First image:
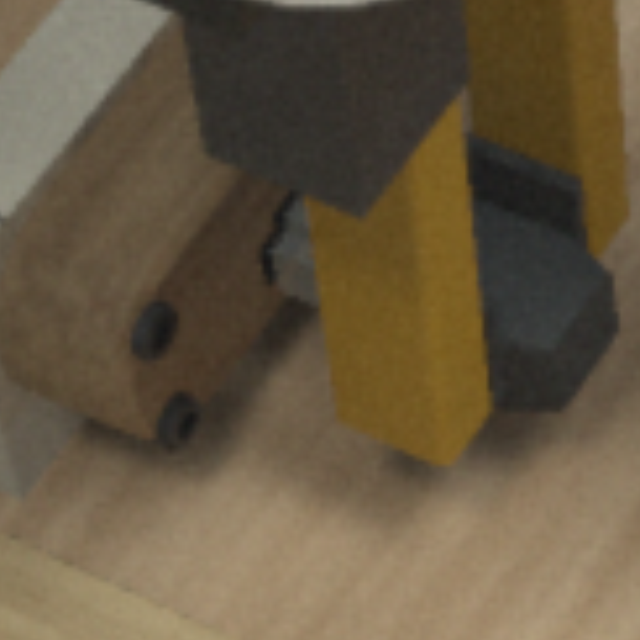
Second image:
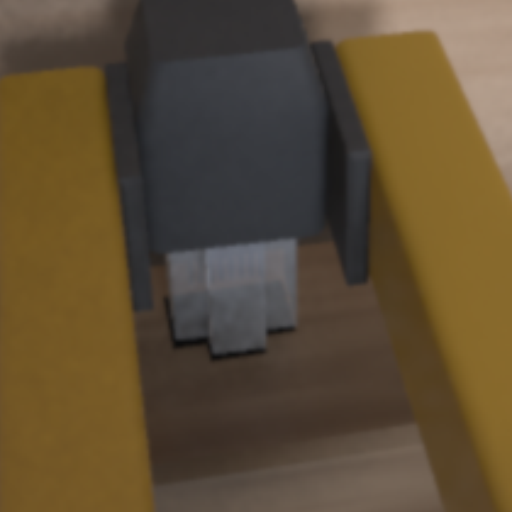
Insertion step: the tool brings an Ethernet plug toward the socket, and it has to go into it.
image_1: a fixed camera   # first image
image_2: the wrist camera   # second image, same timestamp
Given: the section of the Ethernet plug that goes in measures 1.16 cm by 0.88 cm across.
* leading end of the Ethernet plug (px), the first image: [302, 232]
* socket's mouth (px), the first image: [292, 230]
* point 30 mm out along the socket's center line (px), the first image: [533, 327]
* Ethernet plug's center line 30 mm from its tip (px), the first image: [542, 324]
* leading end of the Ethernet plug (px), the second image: [231, 308]
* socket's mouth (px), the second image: [228, 313]
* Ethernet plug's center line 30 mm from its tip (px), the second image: [222, 66]
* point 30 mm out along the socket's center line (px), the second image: [217, 69]
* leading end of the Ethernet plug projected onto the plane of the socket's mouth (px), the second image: [231, 318]
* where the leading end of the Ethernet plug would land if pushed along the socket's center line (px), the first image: [291, 228]

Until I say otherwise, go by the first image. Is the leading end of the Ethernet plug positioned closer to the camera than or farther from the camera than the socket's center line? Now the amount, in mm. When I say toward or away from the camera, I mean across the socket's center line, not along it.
closer, 0.7 mm

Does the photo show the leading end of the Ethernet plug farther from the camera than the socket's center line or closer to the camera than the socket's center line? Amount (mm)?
closer, 0.7 mm
